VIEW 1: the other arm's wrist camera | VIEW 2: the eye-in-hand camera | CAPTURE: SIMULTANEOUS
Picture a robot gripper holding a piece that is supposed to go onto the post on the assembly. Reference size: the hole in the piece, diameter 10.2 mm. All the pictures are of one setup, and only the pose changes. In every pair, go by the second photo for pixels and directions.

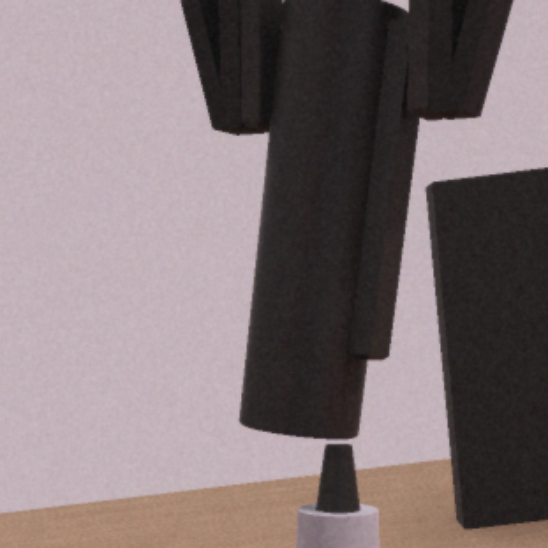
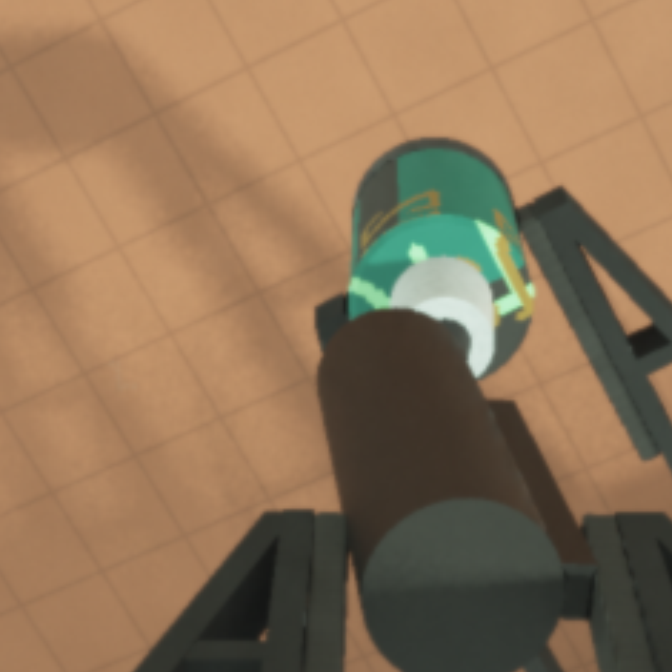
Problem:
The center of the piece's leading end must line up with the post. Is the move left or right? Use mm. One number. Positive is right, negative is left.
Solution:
+5
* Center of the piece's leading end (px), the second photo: [392, 379]
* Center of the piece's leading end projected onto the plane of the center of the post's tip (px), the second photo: [392, 373]
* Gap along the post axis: 1 mm

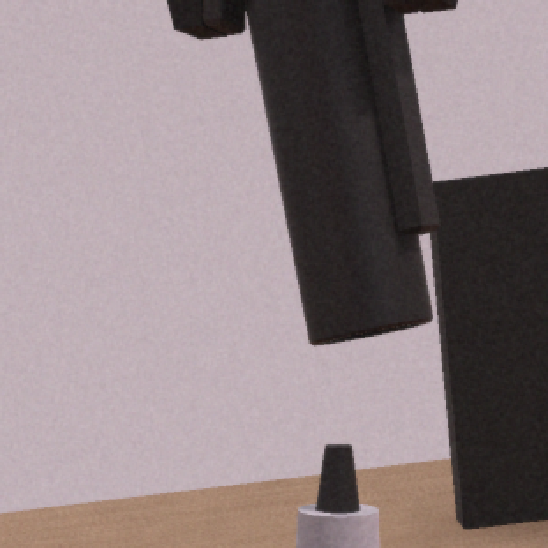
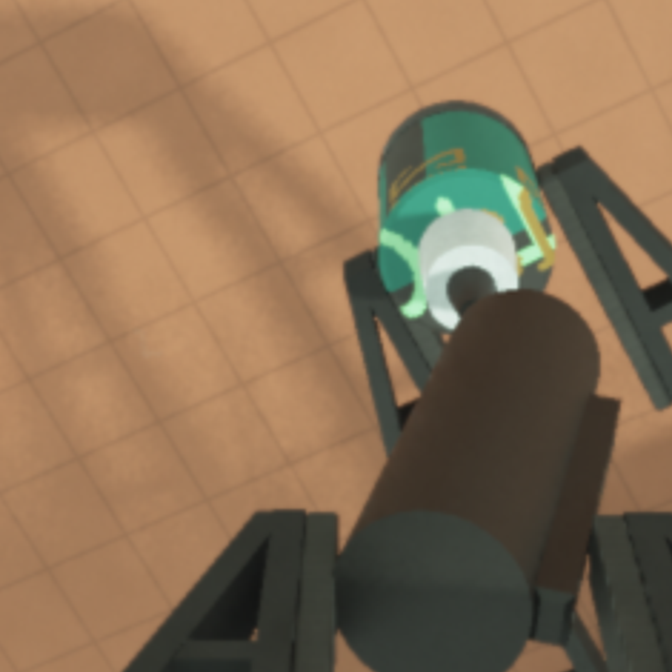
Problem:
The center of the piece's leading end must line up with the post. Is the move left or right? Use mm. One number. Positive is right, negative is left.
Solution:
-3
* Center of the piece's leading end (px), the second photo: [524, 359]
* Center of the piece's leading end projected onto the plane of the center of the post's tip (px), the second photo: [514, 313]
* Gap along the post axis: 11 mm

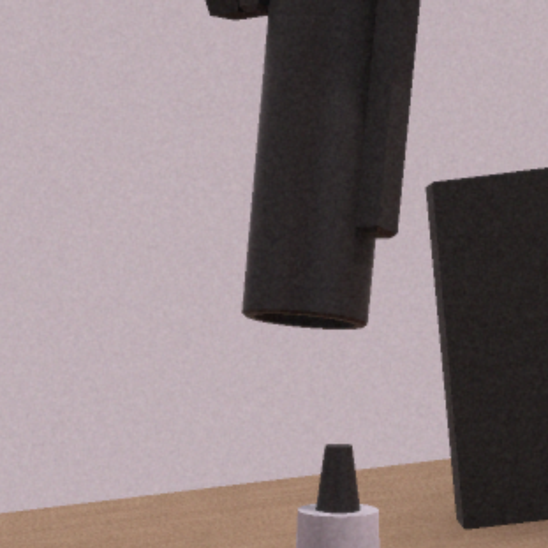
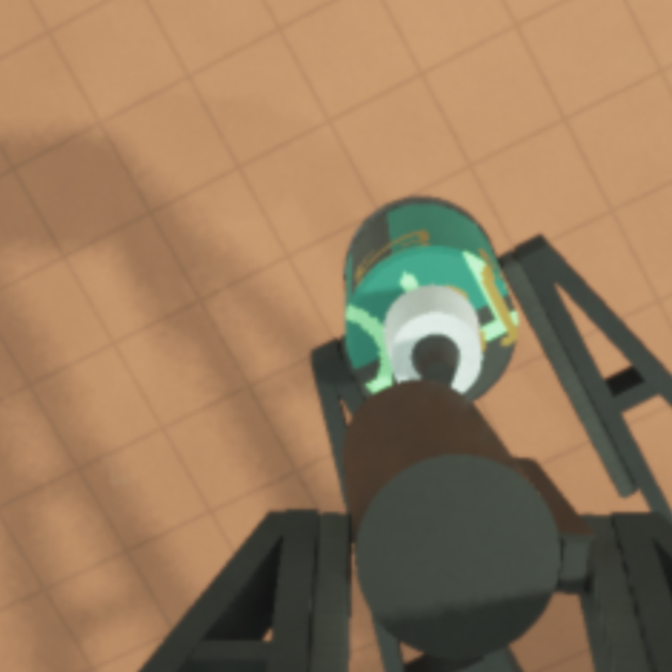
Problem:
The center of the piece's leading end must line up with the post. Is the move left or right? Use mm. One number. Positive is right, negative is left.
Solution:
+3
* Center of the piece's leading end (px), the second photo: [417, 453]
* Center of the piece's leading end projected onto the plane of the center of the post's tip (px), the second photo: [412, 411]
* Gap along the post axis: 13 mm

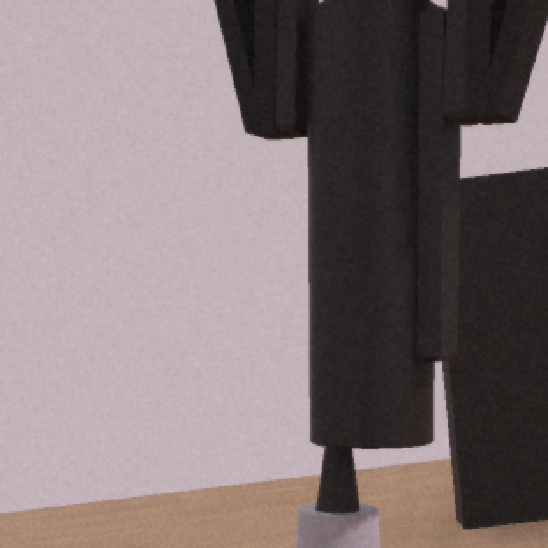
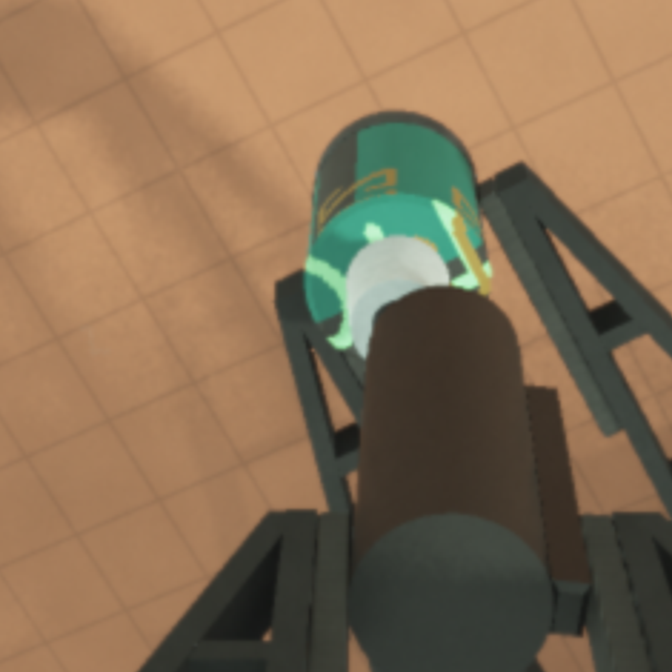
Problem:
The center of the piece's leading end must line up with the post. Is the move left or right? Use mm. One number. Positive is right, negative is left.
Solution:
-4
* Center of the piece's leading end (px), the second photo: [443, 355]
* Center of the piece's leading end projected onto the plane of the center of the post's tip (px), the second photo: [443, 353]
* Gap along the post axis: 0 mm

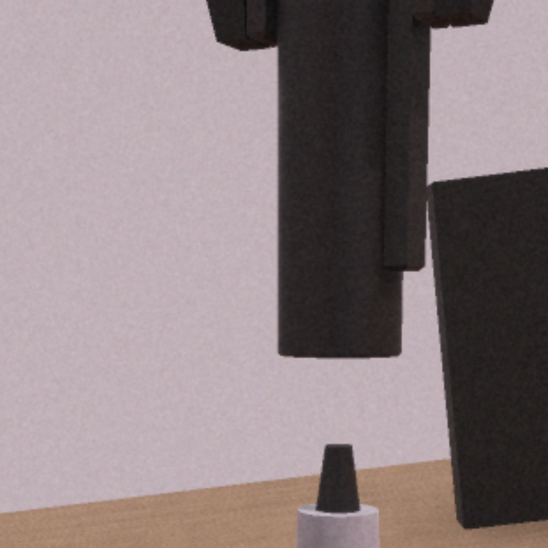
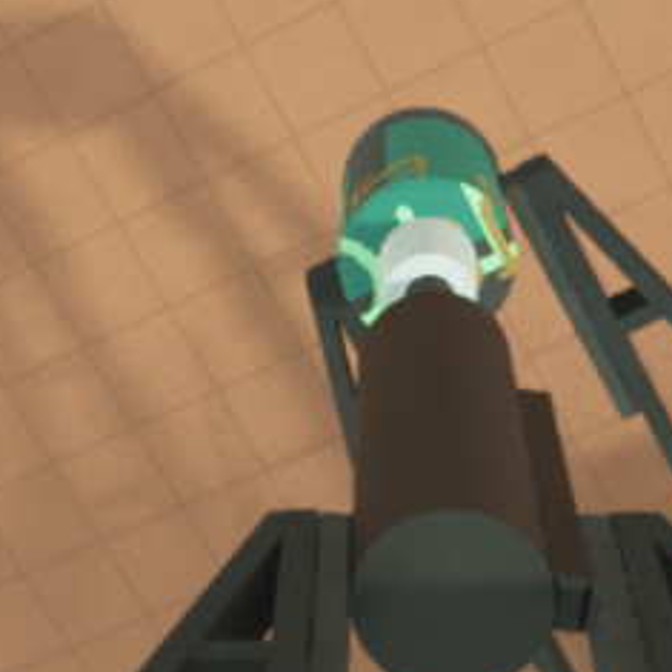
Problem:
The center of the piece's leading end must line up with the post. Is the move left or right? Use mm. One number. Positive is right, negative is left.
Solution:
0
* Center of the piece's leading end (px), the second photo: [434, 361]
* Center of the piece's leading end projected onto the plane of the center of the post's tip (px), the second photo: [431, 323]
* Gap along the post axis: 9 mm
